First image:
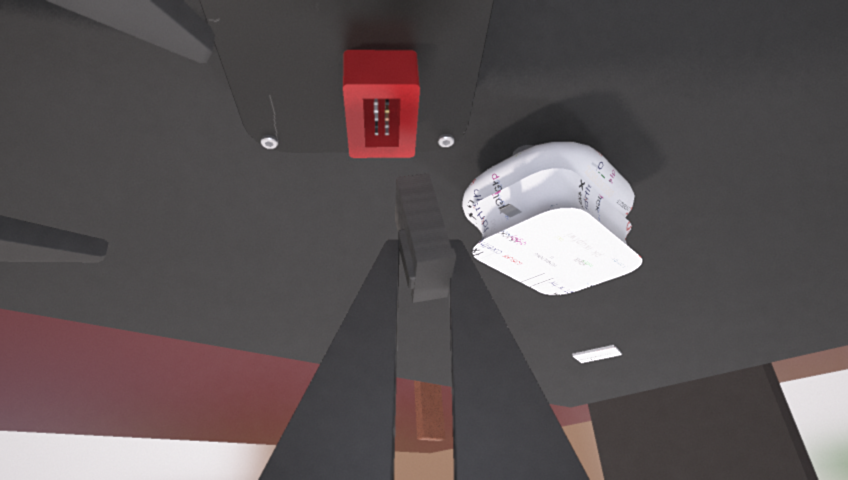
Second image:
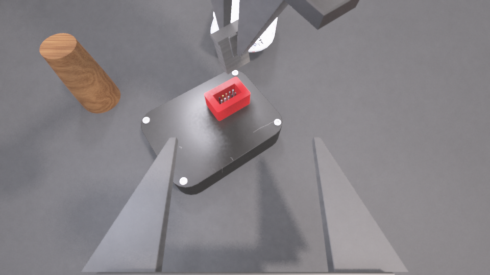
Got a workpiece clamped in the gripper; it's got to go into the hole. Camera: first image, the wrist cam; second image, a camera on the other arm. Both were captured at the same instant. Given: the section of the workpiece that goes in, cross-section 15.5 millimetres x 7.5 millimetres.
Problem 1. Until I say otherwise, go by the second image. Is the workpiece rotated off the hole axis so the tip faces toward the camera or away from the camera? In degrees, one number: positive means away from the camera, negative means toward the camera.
-4.7

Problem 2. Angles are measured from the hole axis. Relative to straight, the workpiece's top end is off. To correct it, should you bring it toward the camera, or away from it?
toward

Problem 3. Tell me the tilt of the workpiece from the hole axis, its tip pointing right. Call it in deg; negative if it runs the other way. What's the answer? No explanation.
8.5

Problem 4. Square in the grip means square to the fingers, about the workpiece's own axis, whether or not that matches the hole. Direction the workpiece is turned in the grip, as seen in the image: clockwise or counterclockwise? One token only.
clockwise

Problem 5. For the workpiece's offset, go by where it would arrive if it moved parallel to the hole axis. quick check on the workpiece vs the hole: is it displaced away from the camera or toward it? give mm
away from the camera, 11.1 mm

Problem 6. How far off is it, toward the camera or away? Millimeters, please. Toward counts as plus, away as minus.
-11.1 mm
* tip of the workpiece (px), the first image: (410, 196)
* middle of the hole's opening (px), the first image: (381, 124)
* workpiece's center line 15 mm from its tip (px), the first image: (424, 248)
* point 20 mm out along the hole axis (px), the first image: (384, 196)
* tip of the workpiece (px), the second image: (235, 64)
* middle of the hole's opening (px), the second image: (227, 93)
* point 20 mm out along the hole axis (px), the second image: (225, 71)
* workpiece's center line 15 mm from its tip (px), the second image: (230, 44)
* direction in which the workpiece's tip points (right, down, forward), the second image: [0.13, 0.50, 0.86]
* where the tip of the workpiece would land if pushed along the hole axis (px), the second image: (235, 79)
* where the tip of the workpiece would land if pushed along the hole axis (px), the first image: (408, 153)
